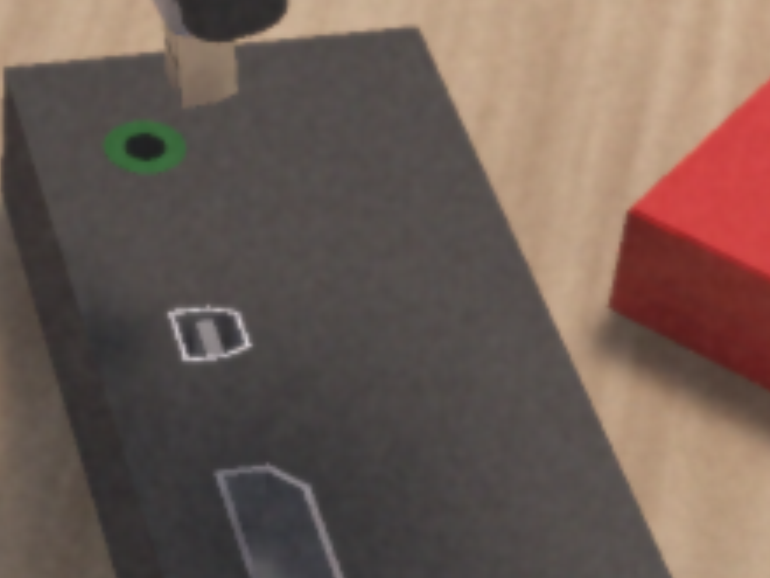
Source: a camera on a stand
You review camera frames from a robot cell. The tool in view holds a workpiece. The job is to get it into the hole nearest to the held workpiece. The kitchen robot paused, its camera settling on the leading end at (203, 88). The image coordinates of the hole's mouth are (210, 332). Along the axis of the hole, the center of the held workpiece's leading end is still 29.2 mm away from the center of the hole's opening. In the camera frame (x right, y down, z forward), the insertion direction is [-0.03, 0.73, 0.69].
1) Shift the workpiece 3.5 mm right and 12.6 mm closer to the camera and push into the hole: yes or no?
No. Swing the workpiece's rear end 7.4 deg right and 5.4 deg closer to the camera, pivoting on its leading end. Then make that move, and slide it straight in.
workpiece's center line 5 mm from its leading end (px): (201, 54)
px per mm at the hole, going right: 7.9
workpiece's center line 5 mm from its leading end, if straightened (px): (206, 56)
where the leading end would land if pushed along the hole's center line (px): (188, 265)
